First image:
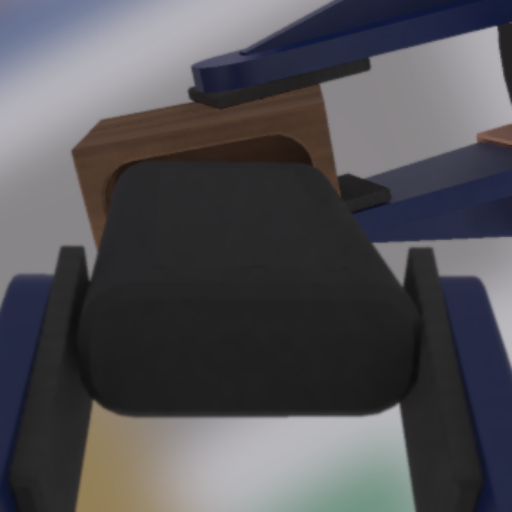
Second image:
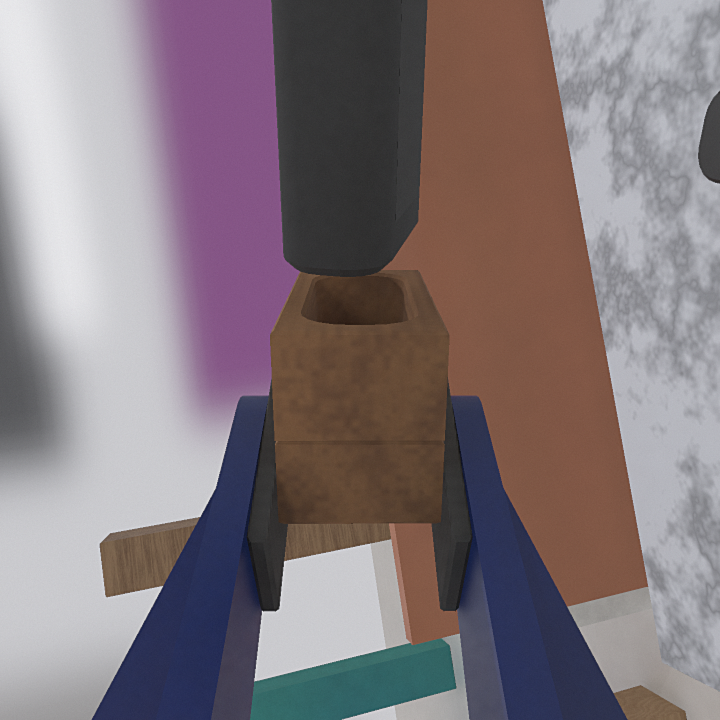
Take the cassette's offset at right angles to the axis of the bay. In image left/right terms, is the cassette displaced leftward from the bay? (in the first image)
No
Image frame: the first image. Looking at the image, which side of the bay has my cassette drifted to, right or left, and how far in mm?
Right, 2.2 mm
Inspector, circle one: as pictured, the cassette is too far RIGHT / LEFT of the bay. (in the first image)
Right
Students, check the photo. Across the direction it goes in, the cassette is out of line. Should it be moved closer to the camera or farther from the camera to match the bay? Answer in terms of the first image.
Farther
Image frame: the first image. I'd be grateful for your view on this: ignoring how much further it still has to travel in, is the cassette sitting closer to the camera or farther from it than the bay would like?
closer
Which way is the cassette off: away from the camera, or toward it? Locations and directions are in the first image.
toward
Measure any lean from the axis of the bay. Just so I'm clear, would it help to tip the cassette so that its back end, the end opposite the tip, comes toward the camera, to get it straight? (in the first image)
No
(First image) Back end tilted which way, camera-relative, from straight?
Toward the camera.
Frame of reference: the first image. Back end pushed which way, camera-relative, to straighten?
Away from the camera.
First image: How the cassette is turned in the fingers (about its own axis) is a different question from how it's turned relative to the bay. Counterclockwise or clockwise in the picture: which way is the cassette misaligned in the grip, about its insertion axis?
clockwise
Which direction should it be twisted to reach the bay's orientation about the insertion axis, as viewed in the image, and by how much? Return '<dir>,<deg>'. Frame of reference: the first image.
counterclockwise,13
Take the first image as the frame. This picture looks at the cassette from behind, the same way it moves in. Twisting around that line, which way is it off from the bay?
Clockwise.
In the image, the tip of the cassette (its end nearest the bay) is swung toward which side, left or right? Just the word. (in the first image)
left
